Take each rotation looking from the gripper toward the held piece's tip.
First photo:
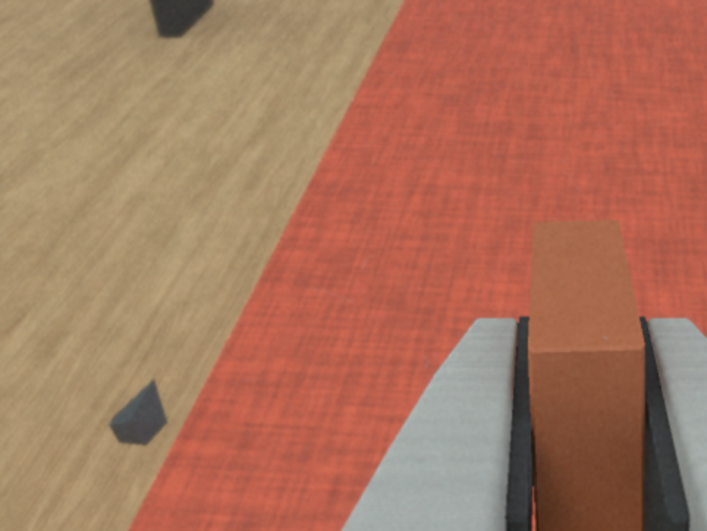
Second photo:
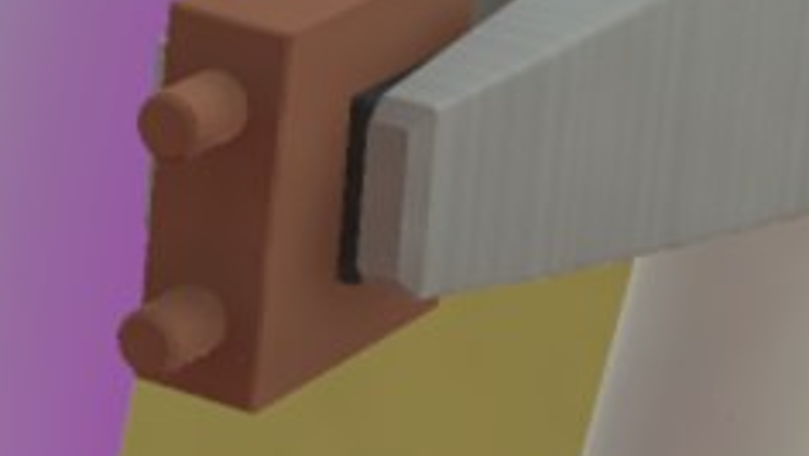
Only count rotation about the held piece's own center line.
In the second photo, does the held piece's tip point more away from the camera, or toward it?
toward
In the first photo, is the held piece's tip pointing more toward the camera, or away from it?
away
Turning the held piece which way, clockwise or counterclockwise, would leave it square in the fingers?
clockwise
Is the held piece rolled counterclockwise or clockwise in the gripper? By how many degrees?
2° counterclockwise
